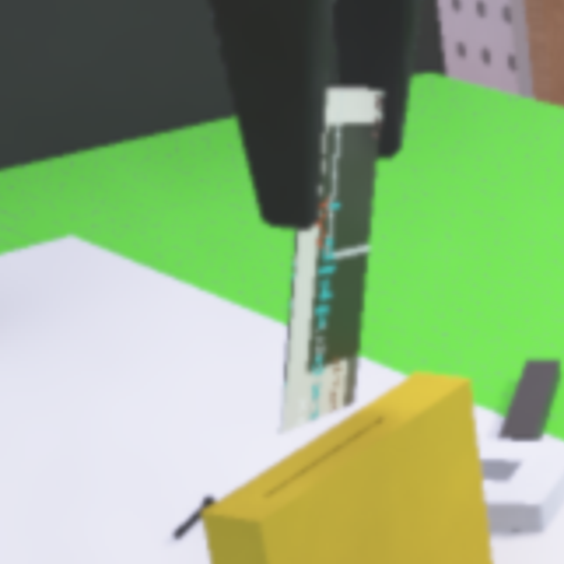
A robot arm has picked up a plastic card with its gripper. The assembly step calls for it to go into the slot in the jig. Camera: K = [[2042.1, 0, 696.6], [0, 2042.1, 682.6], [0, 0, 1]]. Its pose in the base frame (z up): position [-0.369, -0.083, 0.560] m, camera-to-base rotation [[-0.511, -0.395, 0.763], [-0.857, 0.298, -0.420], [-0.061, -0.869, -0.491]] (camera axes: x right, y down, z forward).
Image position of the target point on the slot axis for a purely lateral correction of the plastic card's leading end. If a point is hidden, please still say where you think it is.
[320, 423]

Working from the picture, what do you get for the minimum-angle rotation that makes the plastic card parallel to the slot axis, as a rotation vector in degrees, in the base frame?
[-16, -4, 0]

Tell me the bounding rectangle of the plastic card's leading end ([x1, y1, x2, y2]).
[280, 403, 353, 434]

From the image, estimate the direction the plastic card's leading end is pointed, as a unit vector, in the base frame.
[-0.07, 0.27, -0.96]

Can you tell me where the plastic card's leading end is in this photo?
[318, 418]

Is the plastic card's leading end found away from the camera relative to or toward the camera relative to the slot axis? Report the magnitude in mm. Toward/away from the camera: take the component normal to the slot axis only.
Can't tell exactly from this view: probably between 4 mm toward and 7 mm away. A closer look or another angle would help.

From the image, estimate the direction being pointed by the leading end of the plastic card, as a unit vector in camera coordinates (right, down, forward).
[-0.14, 0.94, 0.31]

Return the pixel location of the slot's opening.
[325, 456]

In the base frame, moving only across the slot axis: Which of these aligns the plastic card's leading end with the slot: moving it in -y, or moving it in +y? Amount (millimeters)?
+y, 1 mm

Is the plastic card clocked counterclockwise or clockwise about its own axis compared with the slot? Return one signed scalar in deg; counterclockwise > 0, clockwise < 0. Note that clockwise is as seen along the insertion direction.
14.2

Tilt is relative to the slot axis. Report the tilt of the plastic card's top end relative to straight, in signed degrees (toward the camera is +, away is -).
-8.8°

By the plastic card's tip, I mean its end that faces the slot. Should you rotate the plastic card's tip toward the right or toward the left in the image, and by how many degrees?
Toward the right, 13.8°

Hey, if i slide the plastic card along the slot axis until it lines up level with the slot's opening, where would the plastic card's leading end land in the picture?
[324, 451]

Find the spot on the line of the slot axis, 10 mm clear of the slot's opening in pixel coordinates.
[319, 422]

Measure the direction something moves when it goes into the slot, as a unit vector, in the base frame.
[0.00, 0.00, -1.00]
